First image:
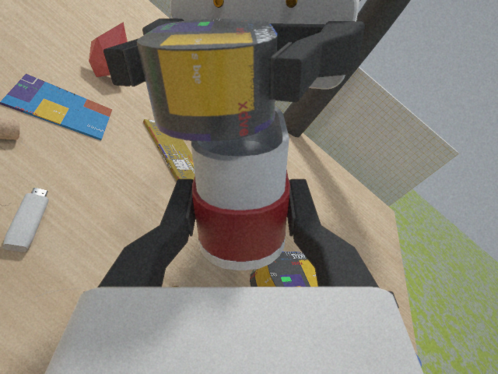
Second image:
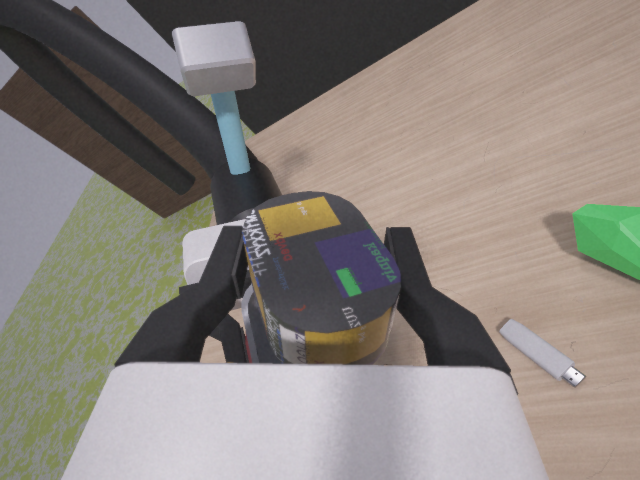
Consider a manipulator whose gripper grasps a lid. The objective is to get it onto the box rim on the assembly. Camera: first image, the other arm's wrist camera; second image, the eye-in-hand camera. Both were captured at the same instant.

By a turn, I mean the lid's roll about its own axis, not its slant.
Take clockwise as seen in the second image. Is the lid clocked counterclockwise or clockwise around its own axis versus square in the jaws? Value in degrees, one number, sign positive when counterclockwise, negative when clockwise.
20.9

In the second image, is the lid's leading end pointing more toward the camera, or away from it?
away

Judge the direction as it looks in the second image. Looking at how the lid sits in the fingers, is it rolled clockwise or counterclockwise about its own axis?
counterclockwise
